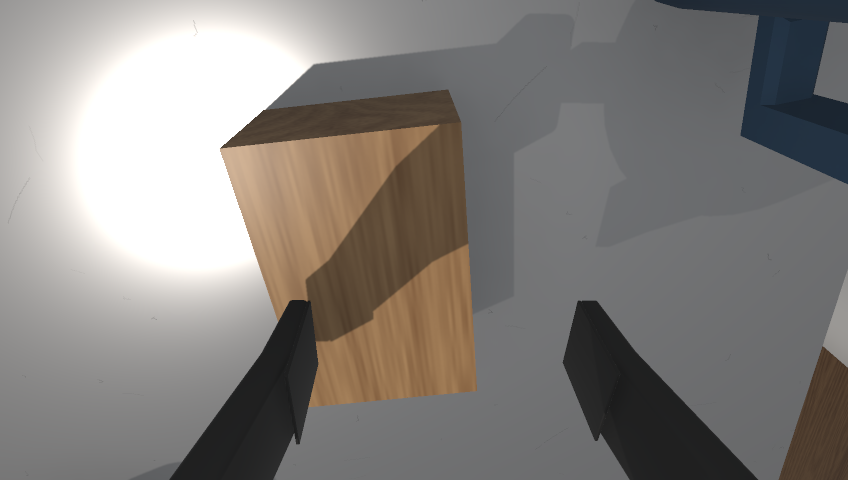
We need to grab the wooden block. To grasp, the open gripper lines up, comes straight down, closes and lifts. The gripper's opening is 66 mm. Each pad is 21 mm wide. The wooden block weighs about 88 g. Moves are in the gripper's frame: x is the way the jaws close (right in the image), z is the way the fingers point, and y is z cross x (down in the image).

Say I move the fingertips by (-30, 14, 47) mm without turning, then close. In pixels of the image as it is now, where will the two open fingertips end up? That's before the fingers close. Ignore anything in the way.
(258, 273) and (441, 274)

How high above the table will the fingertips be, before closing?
-6 mm

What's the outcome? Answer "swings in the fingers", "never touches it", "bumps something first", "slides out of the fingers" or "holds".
bumps something first

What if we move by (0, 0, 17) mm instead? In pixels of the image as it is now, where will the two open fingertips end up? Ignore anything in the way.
(325, 293) and (551, 293)

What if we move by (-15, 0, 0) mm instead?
(256, 333) and (513, 332)

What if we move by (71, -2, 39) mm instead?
(547, 251) and (738, 252)

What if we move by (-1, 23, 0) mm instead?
(320, 396) and (552, 395)

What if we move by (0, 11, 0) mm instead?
(318, 363) and (562, 362)

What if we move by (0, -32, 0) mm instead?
(301, 222) and (595, 225)
